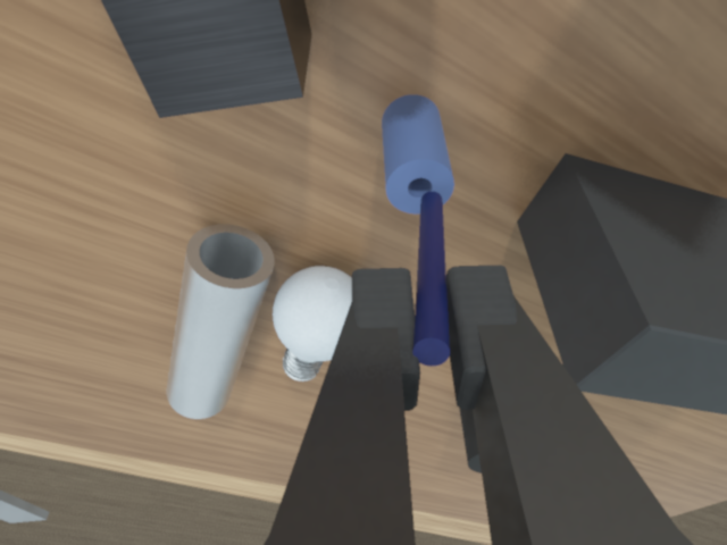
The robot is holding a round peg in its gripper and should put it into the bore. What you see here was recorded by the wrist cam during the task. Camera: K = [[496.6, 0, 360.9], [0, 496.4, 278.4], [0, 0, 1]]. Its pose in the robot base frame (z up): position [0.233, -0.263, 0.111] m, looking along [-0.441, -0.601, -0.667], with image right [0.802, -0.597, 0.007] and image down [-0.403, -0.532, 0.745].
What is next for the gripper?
Swing the round peg's back end 4 degrees right and 18 degrees away from the camera, pivoting on its leading end. Shift the round peg 2.0 mm left. Then guide it straight in.
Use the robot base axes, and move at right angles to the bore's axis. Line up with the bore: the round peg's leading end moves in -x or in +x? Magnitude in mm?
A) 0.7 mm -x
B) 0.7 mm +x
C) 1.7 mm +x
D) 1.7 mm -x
D
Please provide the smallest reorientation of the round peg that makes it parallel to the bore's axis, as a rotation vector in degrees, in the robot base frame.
[18, -4, 0]
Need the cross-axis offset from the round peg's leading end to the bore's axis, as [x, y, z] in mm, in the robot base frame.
[-1.7, 1.1, 0.0]
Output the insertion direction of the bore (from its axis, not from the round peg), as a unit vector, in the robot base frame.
[0.00, 0.00, -1.00]
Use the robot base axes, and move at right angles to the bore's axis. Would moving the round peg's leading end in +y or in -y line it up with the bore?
+y
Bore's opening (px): (419, 187)
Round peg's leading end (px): (431, 201)
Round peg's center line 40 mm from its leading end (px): (431, 311)
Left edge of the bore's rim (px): (407, 190)
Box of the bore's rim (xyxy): [407, 177, 432, 197]
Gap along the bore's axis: 4.6 mm
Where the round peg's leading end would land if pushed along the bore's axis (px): (429, 187)
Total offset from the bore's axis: 2.0 mm
